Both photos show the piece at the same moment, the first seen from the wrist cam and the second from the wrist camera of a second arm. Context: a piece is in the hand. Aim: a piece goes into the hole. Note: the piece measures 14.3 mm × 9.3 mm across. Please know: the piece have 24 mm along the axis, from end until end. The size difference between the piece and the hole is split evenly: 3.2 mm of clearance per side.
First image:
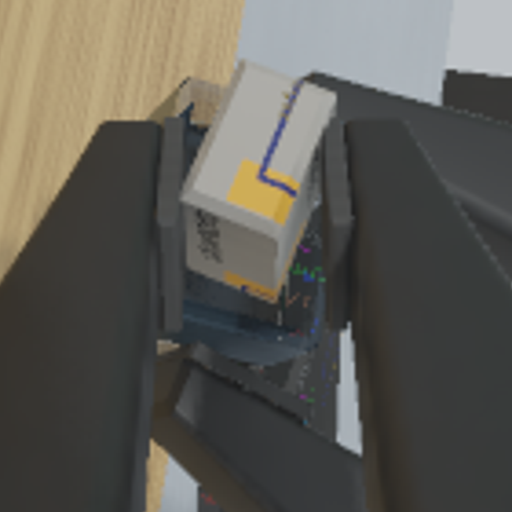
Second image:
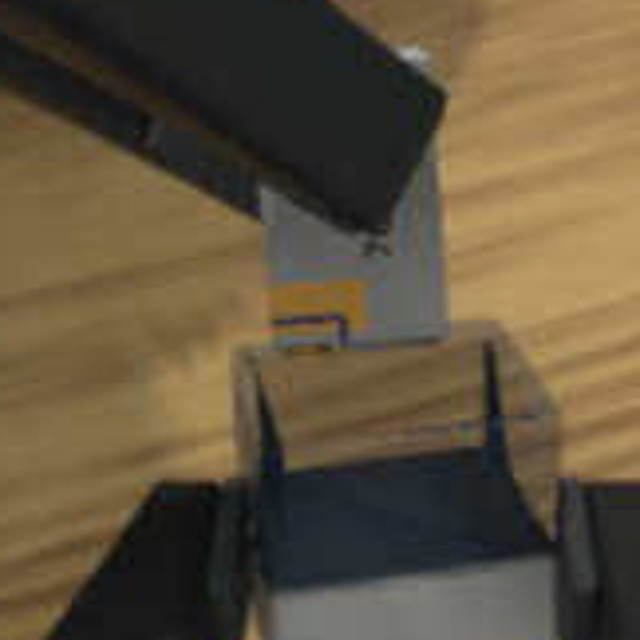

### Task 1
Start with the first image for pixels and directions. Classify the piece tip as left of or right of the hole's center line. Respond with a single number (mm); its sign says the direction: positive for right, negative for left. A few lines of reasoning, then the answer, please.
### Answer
Leading end at (258, 223), hole at (250, 209)
Gap along the axis ≈ 3.5 mm
Pushed straight in, it lands at (247, 230)
Its miss has a component of 2.7 px left
Scale that way ≈ 9.12 px/mm
Offset = 2.7 / 9.12 = 0.3 mm
Answer: -0.3
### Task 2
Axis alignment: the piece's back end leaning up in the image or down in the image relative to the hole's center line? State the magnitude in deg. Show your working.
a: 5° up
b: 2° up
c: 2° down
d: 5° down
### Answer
Leading end at (258, 223)
20 mm back along its center line: (258, 156)
If it were straight, that would be at (331, 177)
The difference has a component of 17.6 px up in the image
At about 10.95 px/mm, that's 17.6 / 10.95 = 1.6 mm
Its back end leans asin(1.6 / 20) = 5° that way, so its leading end points down in the image
Answer: a
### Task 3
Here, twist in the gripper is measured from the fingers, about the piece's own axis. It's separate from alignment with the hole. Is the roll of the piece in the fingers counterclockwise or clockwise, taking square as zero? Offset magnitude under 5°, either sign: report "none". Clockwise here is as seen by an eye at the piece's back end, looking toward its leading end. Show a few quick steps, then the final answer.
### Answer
Across its leading end, its midline runs from (225, 209) to (292, 236)
Square in the fingers, that would run from (222, 223) to (294, 223)
So it's rolled about 23° clockwise
Answer: Clockwise
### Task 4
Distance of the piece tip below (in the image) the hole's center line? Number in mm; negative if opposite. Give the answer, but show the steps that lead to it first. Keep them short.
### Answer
Leading end at (258, 223), hole at (250, 209)
Gap along the axis ≈ 3.5 mm
Pushed straight in, it lands at (247, 230)
Its miss has a component of 20.8 px down in the image
Scale that way ≈ 9.64 px/mm
Offset = 20.8 / 9.64 = 2.2 mm
Answer: 2.2
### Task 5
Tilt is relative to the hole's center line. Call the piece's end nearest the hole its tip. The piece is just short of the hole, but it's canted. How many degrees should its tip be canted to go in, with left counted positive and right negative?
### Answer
+19°
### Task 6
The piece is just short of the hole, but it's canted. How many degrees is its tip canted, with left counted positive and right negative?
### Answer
-19°
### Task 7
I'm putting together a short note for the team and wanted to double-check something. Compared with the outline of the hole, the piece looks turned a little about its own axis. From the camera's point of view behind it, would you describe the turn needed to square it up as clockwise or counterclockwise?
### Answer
Counterclockwise
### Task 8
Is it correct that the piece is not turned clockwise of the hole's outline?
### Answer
No
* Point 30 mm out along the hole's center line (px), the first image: (362, 135)
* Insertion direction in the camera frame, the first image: [-0.31, 0.41, 0.86]
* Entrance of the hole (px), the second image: (390, 379)
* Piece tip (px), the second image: (364, 346)
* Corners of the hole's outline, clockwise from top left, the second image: (254, 352), (483, 326), (536, 408), (283, 440)
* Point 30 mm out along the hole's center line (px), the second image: (383, 32)
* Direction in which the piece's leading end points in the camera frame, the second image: [0.07, 0.99, 0.08]
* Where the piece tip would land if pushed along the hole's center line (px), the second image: (365, 383)
